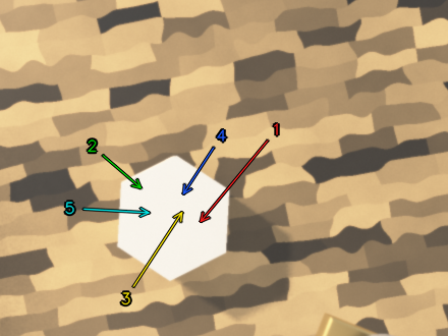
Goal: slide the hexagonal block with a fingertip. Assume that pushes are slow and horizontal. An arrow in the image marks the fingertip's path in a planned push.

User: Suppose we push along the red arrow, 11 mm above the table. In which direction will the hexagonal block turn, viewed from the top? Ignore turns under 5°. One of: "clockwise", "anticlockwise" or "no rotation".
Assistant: clockwise
